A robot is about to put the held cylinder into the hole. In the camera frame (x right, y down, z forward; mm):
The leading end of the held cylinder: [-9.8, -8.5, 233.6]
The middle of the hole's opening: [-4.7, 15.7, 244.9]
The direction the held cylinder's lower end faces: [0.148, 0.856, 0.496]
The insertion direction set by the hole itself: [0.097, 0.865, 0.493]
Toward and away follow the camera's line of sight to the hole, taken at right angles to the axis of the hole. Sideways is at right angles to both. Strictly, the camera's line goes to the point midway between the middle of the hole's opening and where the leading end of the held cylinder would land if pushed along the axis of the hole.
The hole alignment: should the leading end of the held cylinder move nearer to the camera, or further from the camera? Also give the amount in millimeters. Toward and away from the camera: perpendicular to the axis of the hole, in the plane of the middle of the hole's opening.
Nearer, 2.4 mm
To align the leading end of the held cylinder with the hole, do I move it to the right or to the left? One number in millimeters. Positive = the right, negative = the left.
2.3
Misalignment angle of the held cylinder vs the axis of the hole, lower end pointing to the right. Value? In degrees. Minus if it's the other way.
3
